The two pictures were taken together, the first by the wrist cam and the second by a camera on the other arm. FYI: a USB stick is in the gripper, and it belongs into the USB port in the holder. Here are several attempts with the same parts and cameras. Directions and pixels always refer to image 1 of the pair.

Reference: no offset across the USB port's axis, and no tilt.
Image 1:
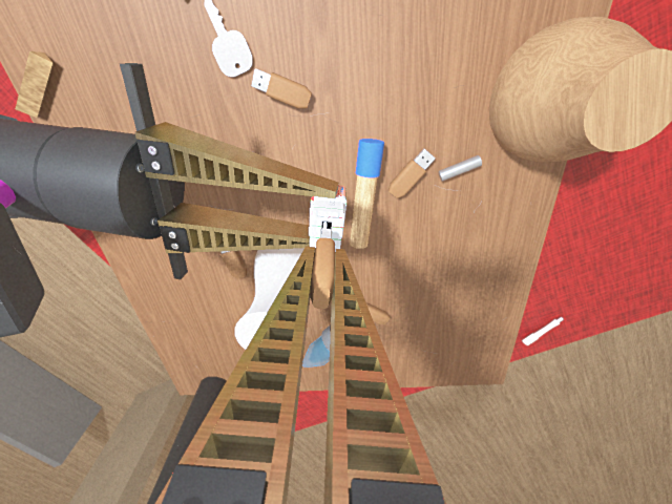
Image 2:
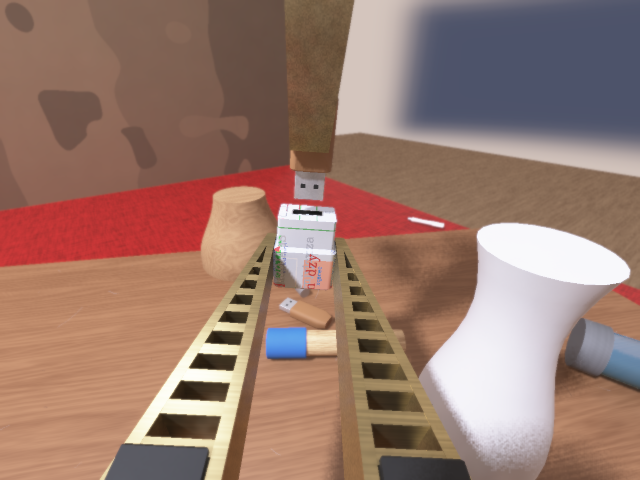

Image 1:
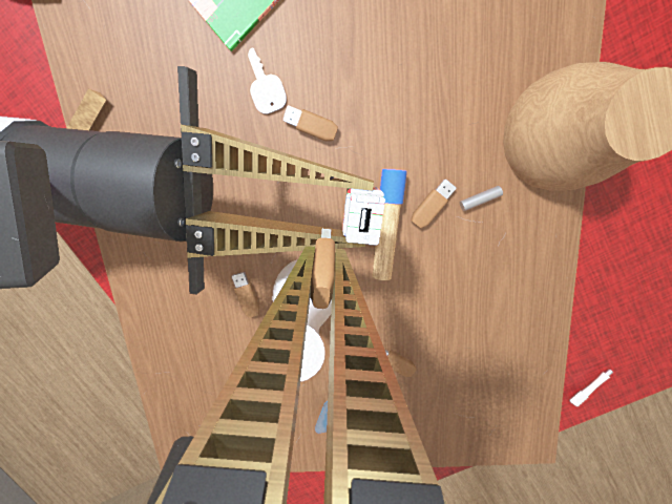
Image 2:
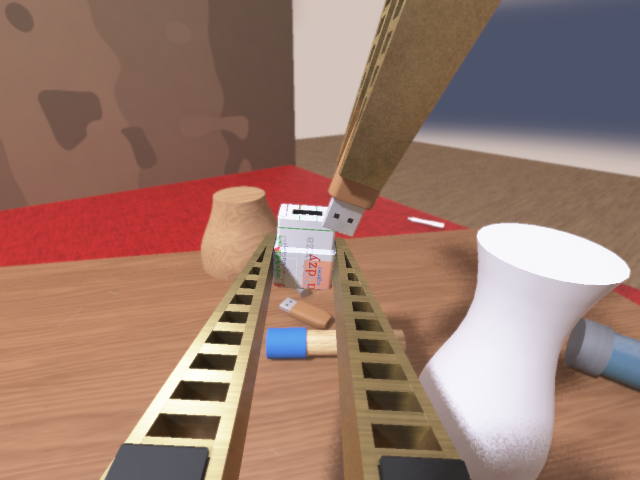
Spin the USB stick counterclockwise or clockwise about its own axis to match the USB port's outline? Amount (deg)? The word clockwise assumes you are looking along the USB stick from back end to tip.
0°
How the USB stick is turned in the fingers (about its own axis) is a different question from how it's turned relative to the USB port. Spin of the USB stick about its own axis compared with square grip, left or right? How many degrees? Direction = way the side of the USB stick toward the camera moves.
0°
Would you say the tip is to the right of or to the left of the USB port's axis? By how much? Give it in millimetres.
Left, 19.8 mm
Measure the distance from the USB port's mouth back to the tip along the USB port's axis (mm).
1.8 mm

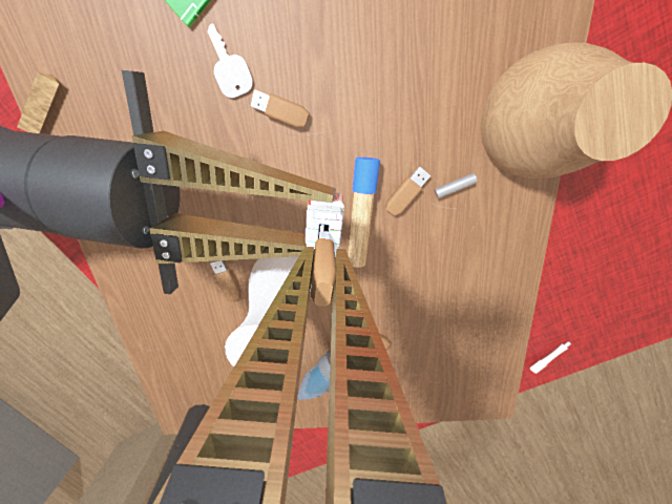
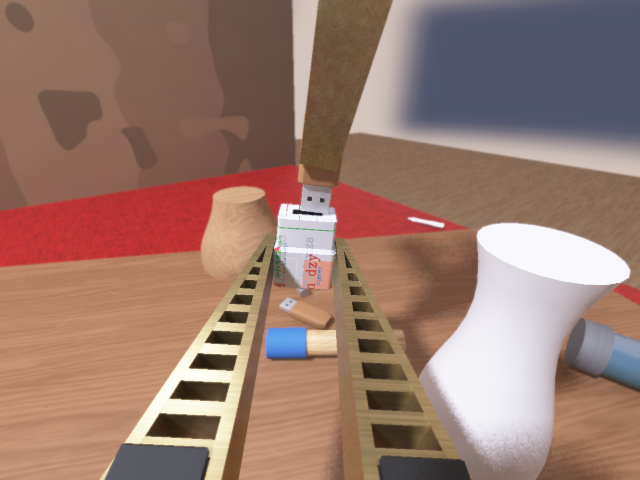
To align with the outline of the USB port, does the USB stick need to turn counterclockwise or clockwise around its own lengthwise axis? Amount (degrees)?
Counterclockwise, 3°
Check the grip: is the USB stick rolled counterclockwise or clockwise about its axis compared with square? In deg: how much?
Clockwise, 3°
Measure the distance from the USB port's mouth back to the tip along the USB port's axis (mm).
1.1 mm

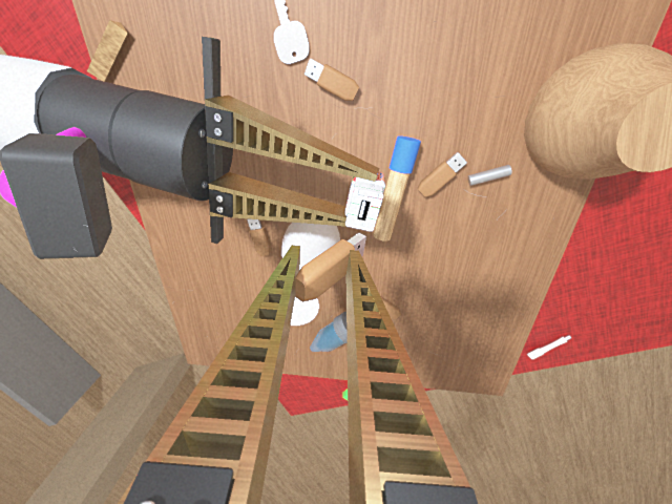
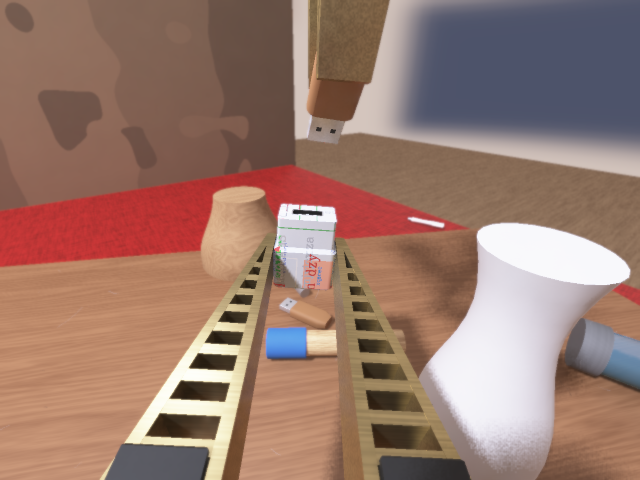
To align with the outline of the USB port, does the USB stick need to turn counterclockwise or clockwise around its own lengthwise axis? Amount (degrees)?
Clockwise, 5°
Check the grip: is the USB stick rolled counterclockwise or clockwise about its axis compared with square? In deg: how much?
Counterclockwise, 2°
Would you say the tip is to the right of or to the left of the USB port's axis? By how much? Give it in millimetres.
Left, 0.1 mm
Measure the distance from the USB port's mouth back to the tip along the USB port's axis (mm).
31.0 mm
